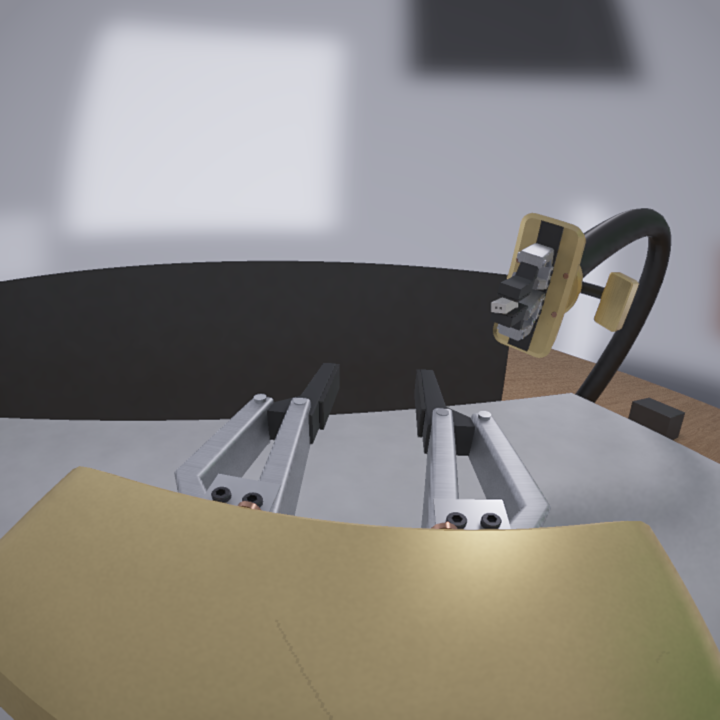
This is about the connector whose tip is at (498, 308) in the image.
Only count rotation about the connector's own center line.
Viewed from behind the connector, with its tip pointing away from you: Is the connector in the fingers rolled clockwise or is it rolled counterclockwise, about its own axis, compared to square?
Clockwise
